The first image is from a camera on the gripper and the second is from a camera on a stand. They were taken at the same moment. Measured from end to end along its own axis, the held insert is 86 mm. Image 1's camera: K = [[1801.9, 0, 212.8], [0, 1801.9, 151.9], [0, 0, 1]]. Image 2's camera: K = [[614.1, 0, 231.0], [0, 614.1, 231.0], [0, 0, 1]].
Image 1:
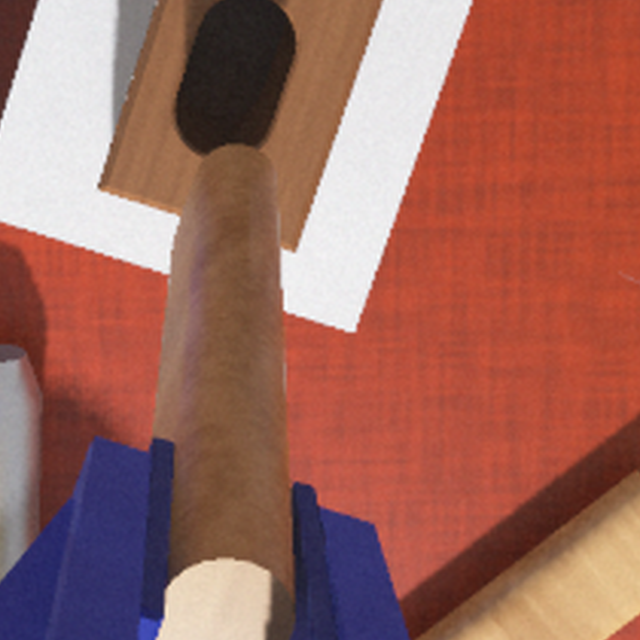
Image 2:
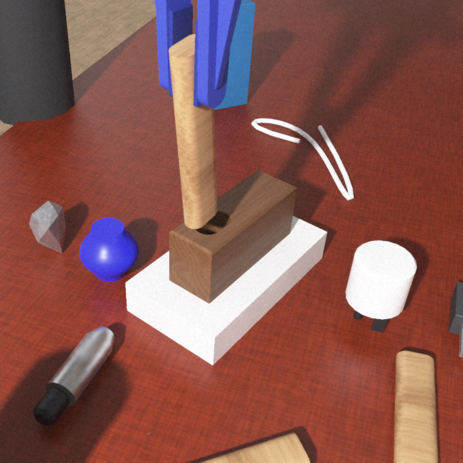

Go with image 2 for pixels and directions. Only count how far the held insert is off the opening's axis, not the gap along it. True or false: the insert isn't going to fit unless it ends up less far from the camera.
False
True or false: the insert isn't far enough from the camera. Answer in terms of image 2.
True
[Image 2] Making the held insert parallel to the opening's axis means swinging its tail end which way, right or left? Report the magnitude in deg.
Right, 4 degrees
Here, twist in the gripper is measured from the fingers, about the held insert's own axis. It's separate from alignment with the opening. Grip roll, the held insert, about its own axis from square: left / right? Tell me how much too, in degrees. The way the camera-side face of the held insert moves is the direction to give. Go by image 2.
0 degrees
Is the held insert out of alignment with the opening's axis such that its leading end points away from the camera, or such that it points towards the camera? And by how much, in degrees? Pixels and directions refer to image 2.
Away, 8 degrees
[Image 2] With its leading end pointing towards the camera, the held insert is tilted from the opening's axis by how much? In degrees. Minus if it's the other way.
-8
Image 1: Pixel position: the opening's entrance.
(235, 76)
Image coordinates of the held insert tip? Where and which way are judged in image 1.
(224, 216)
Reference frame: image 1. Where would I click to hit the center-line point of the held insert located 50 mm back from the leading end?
(217, 423)
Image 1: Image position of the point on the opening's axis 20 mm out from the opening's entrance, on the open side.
(237, 103)
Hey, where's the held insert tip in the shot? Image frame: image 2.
(200, 216)
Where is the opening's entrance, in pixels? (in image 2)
(213, 222)
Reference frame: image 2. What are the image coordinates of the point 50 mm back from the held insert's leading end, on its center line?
(195, 127)
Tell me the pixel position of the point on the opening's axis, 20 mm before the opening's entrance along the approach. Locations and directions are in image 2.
(215, 188)
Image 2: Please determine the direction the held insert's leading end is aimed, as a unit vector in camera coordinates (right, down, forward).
[0.01, 0.69, 0.72]
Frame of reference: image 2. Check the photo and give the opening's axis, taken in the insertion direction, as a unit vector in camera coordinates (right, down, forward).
[-0.06, 0.79, 0.62]
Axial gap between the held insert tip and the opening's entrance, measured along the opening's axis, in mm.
13.2 mm
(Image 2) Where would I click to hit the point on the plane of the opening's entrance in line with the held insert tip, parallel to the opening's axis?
(200, 238)
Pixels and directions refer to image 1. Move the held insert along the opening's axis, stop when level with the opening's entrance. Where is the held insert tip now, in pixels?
(224, 192)
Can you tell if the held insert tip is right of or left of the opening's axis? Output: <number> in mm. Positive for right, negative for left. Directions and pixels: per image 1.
-1.3
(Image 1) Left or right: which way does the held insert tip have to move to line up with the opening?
Right
